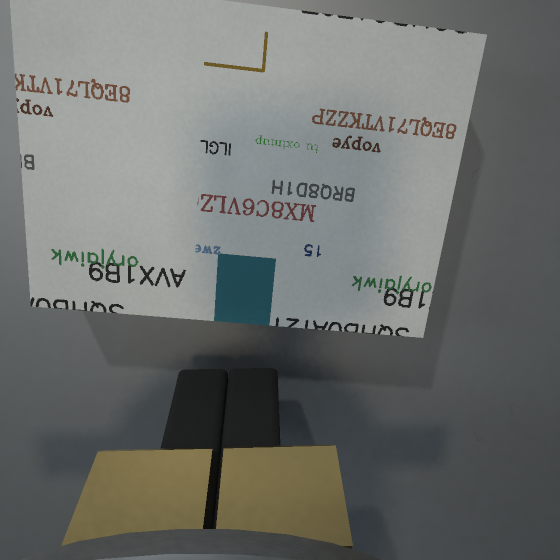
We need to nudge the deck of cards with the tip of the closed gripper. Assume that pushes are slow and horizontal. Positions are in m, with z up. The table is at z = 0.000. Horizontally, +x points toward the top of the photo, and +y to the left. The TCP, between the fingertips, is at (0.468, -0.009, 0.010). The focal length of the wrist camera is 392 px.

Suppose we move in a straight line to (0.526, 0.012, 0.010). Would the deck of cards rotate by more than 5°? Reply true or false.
true

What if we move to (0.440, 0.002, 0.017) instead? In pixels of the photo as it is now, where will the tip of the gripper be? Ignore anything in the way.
(189, 501)

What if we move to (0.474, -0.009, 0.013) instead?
(228, 381)

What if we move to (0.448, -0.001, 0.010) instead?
(203, 457)
